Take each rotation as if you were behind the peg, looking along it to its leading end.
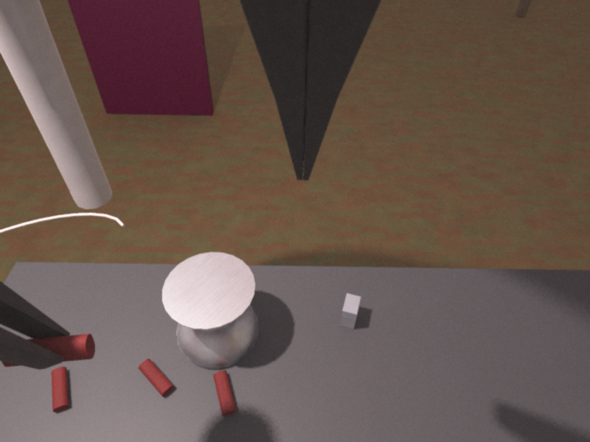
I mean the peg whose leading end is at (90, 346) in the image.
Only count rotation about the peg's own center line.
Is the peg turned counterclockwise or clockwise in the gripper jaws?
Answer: Counterclockwise
